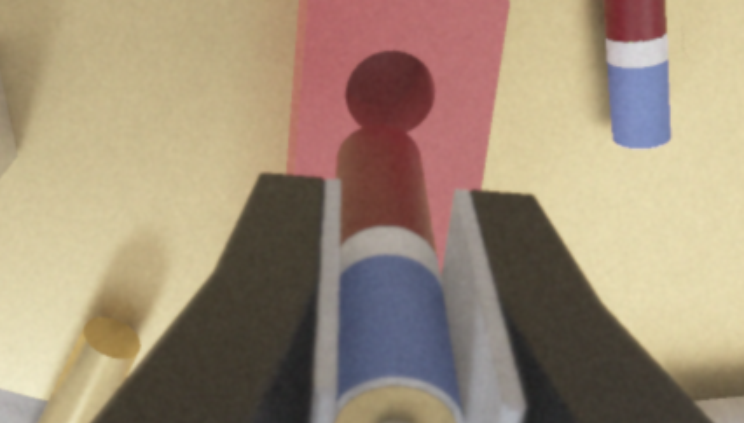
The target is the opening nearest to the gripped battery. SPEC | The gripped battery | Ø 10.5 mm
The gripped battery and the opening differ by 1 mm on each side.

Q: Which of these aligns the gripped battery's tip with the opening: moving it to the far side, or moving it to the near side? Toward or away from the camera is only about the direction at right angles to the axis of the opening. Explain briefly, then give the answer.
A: Tip at [378, 161], opening at [390, 93]
Gap along the axis ≈ 15.2 mm
Pushed straight in, it lands at [367, 119]
Its miss has a component of 17.3 px to the far side
Scale that way ≈ 6.75 px/mm
Offset = 17.3 / 6.75 = 2.6 mm
=> near side
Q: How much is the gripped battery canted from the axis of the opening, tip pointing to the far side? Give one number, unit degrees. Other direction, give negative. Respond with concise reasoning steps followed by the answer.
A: Tip at [378, 161]
30 mm back along its center line: [388, 317]
If it were straight, that would be at [413, 290]
The difference has a component of 19.3 px to the far side
At about 9.71 px/mm, that's 19.3 / 9.71 = 2.0 mm
Its rear end leans asin(2.0 / 30) = 4° that way, so its tip points to the near side
=> -4
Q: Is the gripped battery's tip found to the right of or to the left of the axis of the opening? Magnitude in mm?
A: left, 4.1 mm
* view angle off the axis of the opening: 19°
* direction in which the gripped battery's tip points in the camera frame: [0.04, -0.40, 0.92]
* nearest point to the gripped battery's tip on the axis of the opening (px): [405, 132]
